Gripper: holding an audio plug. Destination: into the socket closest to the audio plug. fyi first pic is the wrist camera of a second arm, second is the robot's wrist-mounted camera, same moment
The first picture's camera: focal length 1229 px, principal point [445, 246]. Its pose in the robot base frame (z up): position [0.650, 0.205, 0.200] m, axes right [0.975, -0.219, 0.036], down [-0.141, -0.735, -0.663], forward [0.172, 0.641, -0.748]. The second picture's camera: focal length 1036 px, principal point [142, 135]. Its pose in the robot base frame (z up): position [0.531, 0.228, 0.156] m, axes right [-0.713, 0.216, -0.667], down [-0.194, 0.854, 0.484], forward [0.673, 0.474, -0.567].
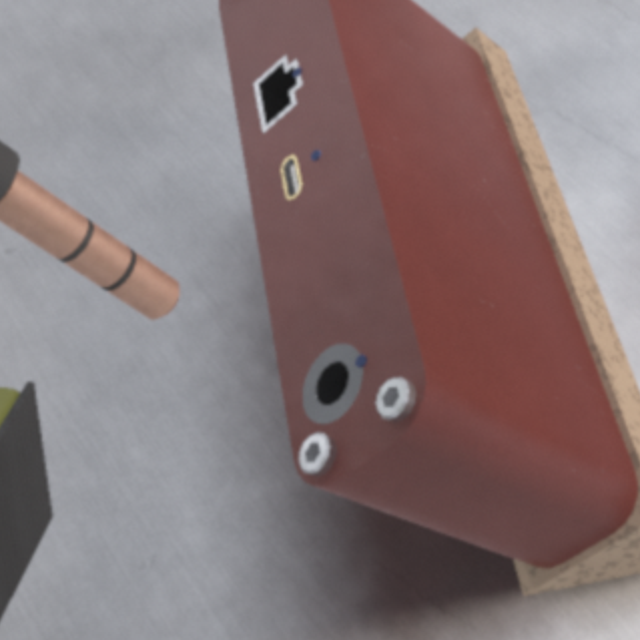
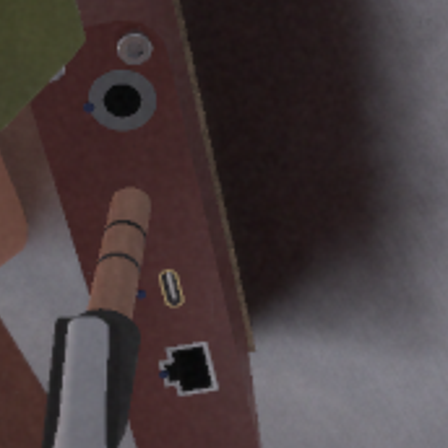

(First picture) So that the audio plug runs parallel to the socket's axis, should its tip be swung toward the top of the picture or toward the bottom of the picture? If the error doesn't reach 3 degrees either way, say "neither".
Up
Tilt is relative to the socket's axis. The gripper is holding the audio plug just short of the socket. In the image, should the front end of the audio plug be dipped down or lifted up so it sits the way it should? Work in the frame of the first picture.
up
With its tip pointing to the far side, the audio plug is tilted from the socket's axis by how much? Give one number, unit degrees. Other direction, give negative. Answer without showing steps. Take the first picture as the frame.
2
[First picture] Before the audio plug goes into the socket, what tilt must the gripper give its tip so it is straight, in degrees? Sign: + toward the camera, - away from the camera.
+2°
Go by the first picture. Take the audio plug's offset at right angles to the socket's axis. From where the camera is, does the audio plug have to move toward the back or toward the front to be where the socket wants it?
front
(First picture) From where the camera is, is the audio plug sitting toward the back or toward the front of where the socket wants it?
back
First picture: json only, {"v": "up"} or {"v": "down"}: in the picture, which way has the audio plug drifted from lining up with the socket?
{"v": "up"}
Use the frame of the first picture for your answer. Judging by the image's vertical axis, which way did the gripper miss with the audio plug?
Up
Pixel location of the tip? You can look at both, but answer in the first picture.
[166, 302]
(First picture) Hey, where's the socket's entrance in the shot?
[332, 383]
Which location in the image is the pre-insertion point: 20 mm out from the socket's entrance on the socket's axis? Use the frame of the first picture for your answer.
[231, 338]
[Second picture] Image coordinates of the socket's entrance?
[122, 100]
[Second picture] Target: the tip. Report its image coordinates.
[132, 200]
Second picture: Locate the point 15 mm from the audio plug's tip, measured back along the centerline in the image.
[119, 262]
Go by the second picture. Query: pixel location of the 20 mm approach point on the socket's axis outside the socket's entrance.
[120, 155]
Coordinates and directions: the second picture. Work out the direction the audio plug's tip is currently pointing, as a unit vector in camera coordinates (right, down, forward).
[0.11, -0.56, 0.82]
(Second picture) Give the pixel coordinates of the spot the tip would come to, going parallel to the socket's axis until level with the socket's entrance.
[133, 112]
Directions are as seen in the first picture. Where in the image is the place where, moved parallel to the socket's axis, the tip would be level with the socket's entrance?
[322, 372]
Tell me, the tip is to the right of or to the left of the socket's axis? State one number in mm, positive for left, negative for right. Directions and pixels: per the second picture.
-2
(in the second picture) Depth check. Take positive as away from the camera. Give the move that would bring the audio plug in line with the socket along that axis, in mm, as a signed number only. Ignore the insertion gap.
-2
